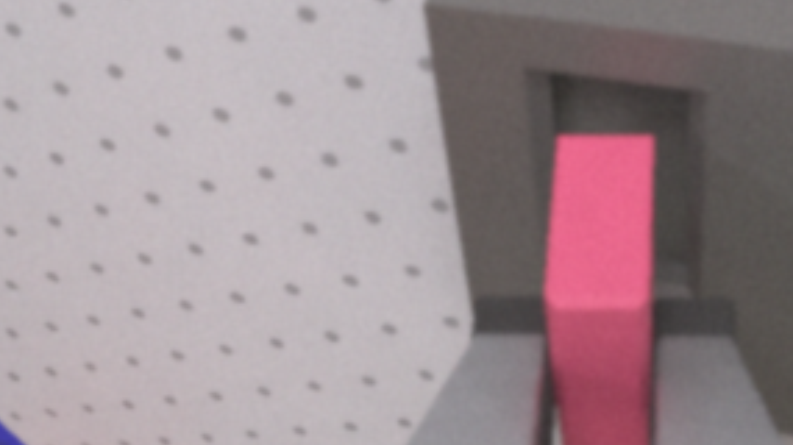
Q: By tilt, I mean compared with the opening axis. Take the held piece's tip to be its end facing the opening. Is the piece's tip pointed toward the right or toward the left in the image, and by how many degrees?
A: Toward the left, 11°

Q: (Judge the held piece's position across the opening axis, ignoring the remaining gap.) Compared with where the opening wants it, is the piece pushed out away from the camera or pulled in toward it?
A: Pulled in

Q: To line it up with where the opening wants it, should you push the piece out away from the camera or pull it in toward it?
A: Push out

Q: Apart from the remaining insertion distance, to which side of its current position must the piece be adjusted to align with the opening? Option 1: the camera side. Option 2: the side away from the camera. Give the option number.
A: 2
